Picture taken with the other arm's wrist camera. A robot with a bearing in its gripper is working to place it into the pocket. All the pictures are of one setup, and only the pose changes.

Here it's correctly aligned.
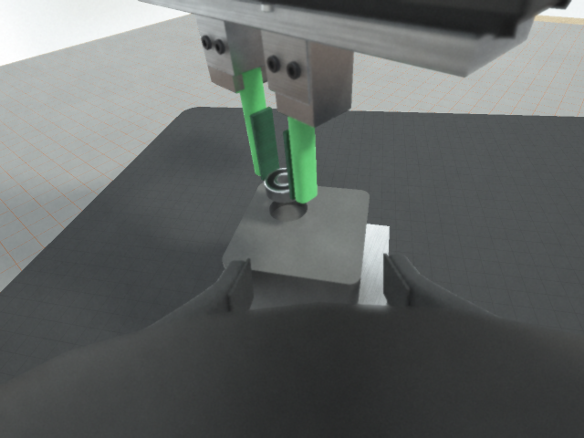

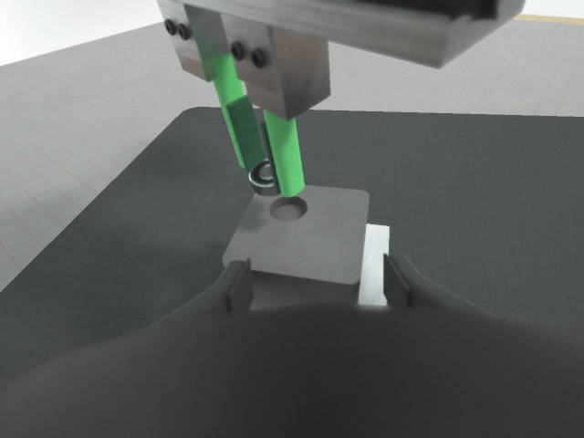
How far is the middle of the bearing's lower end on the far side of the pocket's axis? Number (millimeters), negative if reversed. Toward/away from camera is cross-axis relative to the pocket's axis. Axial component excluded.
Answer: -3.4
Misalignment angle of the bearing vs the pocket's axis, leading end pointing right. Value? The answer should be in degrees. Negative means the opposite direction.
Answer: +3.6
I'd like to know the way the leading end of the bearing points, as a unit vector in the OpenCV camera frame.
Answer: [0.12, 0.67, 0.73]

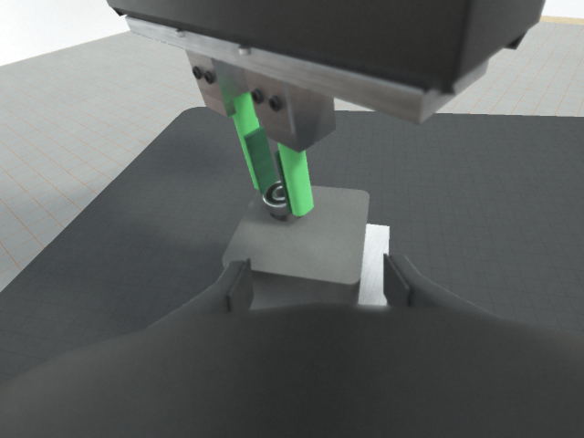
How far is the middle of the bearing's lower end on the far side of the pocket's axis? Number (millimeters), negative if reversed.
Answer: +1.1
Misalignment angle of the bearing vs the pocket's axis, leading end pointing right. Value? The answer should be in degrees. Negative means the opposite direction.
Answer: +4.5
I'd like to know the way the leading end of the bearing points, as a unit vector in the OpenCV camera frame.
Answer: [0.14, 0.70, 0.70]

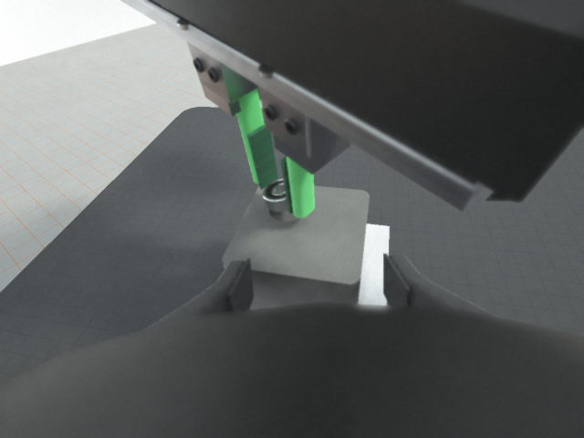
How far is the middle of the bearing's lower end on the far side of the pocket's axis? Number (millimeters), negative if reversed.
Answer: -1.5
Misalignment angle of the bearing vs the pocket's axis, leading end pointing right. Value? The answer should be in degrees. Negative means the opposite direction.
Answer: +9.0
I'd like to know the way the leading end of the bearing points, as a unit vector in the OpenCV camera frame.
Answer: [0.23, 0.79, 0.57]

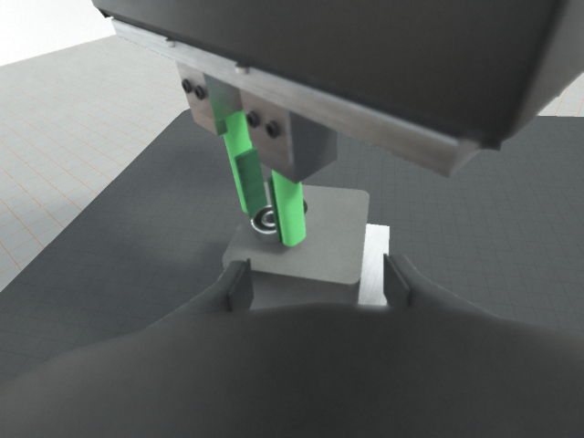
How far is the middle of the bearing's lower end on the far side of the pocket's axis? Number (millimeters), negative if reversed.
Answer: -13.3
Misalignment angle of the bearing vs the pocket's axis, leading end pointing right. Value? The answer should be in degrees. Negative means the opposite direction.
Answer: -2.1
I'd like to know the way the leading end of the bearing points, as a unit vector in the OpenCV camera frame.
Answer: [0.03, 0.75, 0.66]

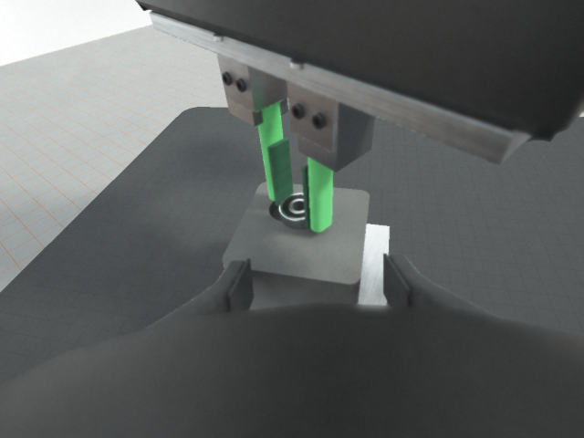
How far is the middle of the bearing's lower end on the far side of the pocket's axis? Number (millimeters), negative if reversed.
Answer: -5.8
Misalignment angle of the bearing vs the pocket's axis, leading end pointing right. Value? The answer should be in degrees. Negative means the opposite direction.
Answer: -0.5
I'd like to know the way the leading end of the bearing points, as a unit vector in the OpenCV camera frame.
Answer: [0.05, 0.72, 0.70]

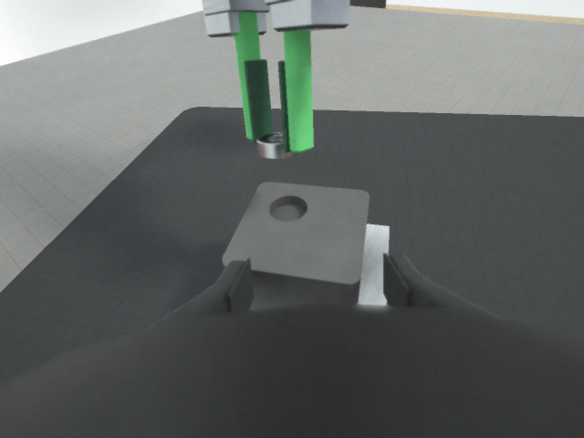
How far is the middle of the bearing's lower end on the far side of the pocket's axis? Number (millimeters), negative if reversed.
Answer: +2.1
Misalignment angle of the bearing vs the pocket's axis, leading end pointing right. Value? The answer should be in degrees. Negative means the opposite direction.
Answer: -2.5
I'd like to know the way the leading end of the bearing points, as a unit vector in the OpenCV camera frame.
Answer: [0.05, 0.88, 0.47]

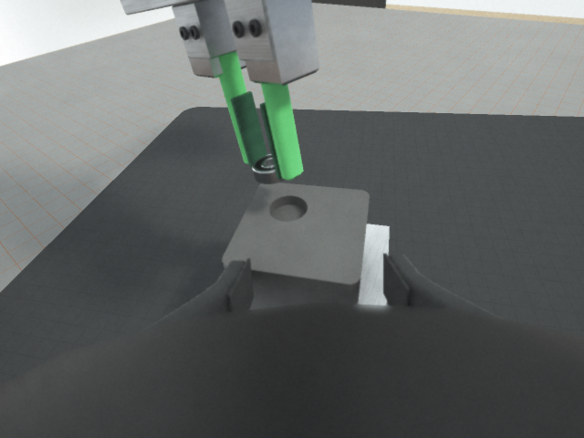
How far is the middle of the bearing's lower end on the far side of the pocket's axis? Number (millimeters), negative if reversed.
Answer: +6.0
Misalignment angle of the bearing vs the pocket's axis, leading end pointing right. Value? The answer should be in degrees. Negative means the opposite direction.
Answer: +4.9
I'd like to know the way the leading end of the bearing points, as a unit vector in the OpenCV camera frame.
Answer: [0.16, 0.80, 0.58]
